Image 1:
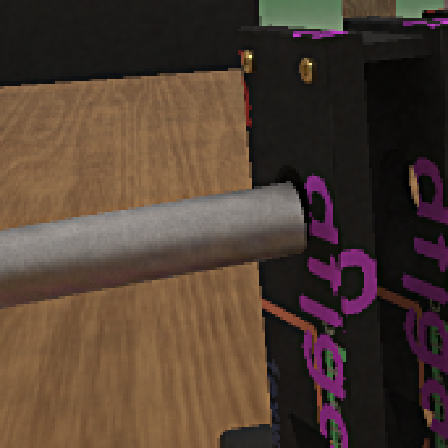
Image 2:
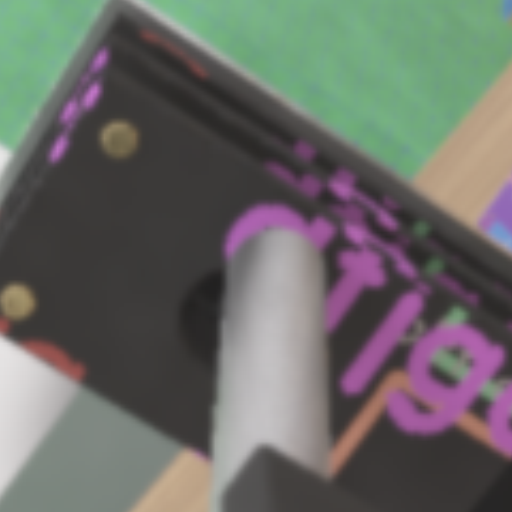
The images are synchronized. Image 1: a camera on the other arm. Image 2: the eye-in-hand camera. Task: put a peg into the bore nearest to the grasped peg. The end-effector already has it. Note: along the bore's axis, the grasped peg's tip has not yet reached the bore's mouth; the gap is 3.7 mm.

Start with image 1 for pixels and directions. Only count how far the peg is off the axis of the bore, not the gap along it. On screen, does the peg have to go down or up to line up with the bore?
Up

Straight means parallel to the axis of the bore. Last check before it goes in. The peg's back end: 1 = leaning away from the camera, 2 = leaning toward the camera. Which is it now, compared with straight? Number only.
1

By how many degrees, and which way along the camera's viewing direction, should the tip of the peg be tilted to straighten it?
10° away from the camera

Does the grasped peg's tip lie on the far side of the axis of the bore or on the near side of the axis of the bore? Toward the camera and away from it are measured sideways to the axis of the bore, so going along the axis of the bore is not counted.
near side

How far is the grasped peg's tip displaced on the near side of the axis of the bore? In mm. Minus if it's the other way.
8.6

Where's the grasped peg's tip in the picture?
(294, 217)

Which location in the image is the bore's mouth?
(292, 206)

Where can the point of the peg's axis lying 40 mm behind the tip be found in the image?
(47, 261)

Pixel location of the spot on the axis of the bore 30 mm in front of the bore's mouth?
(123, 234)

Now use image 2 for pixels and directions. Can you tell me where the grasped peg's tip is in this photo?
(276, 274)

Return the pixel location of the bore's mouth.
(235, 323)

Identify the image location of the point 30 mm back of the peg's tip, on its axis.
(272, 404)

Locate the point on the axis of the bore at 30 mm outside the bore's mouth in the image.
(242, 413)

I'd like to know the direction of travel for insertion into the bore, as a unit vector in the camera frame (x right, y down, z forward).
[-0.01, -0.44, 0.90]

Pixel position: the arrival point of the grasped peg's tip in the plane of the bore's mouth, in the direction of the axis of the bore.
(274, 264)

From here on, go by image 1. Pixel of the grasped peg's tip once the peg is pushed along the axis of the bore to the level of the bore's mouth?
(315, 214)

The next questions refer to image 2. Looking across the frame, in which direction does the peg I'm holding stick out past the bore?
To the right.

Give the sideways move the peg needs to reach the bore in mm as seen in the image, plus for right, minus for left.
-5.7 mm
